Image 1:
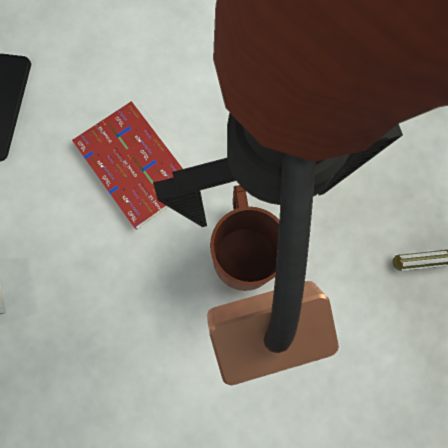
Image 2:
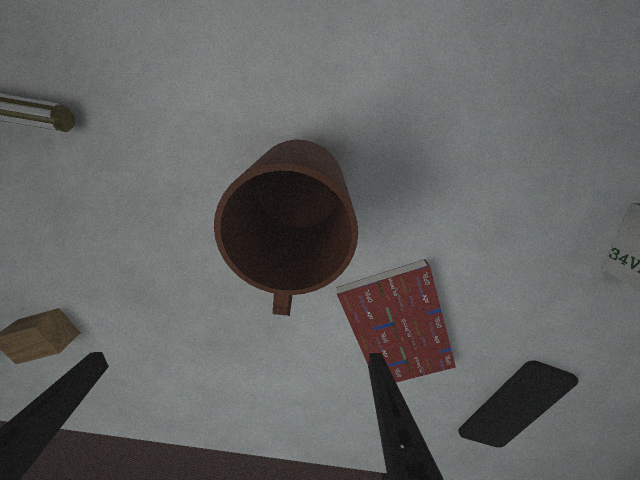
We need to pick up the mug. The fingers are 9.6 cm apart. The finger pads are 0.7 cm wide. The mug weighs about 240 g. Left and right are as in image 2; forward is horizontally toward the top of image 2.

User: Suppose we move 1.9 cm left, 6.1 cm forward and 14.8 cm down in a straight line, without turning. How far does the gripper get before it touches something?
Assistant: About 8.0 cm
